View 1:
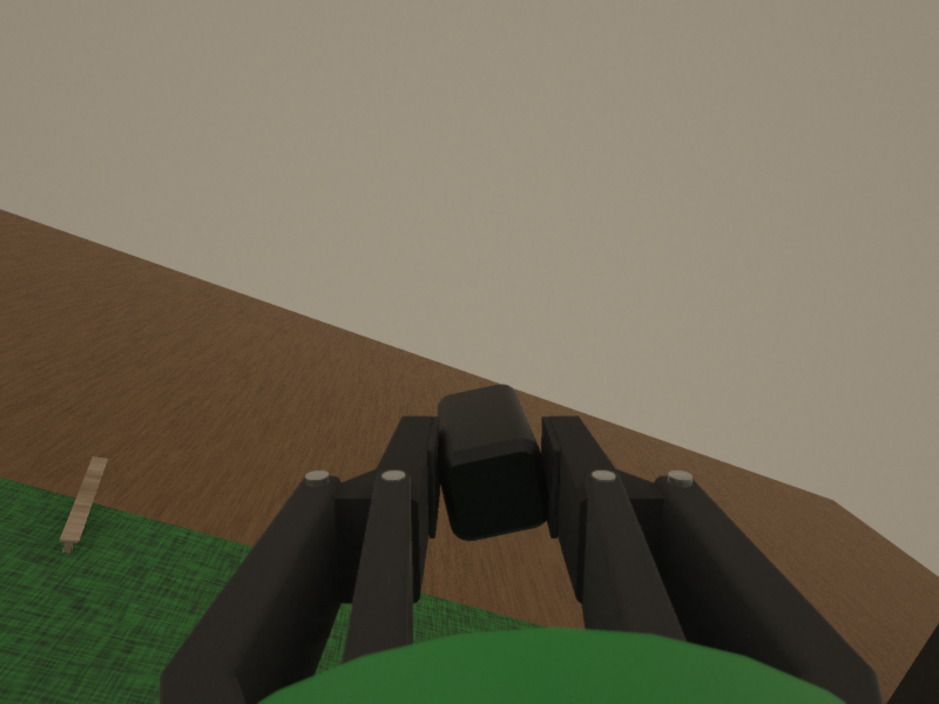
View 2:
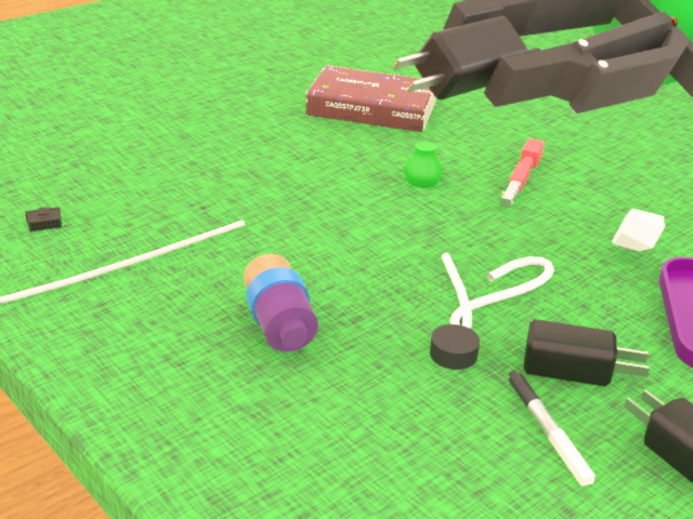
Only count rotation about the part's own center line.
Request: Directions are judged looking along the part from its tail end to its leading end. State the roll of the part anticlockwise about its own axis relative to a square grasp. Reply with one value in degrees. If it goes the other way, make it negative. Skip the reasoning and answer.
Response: 11
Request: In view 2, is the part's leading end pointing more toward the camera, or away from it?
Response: toward
